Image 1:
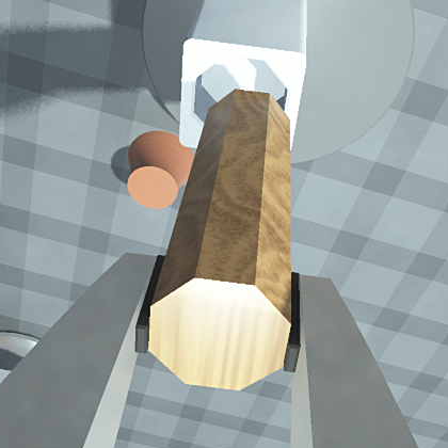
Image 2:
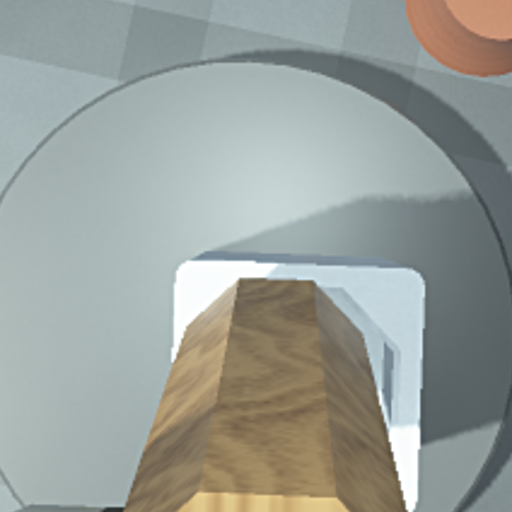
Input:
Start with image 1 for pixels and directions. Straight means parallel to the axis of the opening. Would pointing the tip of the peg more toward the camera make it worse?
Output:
No

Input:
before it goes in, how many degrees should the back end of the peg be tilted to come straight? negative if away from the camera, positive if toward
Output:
-7°

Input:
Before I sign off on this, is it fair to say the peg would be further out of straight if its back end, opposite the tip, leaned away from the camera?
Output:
No

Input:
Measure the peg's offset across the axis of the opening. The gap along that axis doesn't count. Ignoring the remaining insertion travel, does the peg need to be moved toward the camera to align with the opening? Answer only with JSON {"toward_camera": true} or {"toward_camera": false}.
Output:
{"toward_camera": true}

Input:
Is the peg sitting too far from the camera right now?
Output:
Yes

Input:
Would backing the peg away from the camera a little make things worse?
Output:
Yes

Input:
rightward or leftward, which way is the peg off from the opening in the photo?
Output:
rightward
